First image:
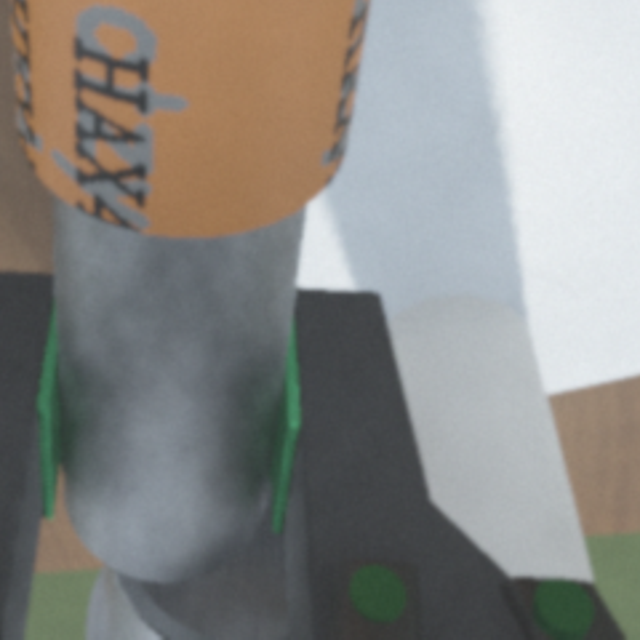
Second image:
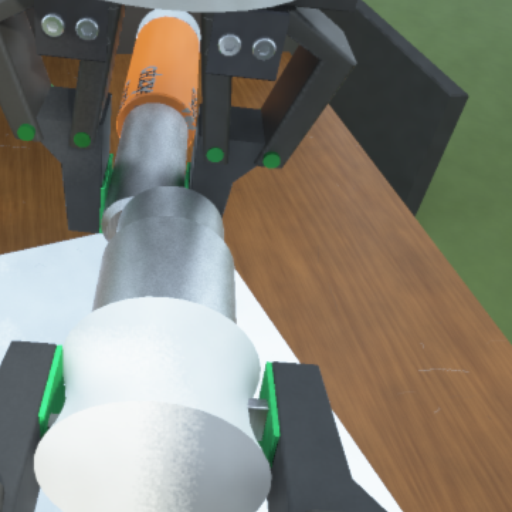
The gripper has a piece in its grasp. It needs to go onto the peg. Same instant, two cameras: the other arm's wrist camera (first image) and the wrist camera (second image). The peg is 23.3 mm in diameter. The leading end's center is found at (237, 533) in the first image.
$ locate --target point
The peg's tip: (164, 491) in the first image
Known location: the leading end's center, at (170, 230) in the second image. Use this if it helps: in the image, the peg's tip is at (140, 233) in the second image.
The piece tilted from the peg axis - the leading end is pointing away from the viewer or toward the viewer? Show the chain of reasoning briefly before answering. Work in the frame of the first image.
Leading end at (237, 533)
10 mm back along its center line: (232, 587)
If it were straight, that would be at (231, 580)
The difference has a component of 7.2 px toward the viewer
At about 8.38 px/mm, that's 7.2 / 8.38 = 0.9 mm
Its tail end leans asin(0.9 / 10) = 5° that way, so its leading end points away from the viewer
Final answer: Away
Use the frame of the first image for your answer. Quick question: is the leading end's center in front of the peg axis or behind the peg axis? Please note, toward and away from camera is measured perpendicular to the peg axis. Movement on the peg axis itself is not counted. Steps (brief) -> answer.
The first image: leading end at (237, 533), peg at (164, 491)
The second image: leading end at (170, 230), peg at (140, 233)
Let g be the gap along the axis, d the offset away from the first image's camera, and s the offset to the right in the first image
s ≈ 8.6 mm
In the first image it looks 3.8 mm out along the axis: 0.53 g - 0.85 d + 0.05 s = 3.8
In the second image it looks -2.1 mm out along the axis: 0.67 g + 0.74 d - 0.07 s = -2.1
Solving: g = 1.3 mm, d = -3.2 mm
Final answer: In front
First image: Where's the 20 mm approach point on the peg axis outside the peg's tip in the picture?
(159, 583)
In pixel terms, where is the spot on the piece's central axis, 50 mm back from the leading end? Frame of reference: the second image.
(159, 370)
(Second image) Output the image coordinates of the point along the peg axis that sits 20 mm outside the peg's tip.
(132, 284)
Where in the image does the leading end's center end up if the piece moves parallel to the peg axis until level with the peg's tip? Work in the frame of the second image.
(170, 226)
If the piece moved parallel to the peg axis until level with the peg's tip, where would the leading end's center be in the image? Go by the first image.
(238, 526)
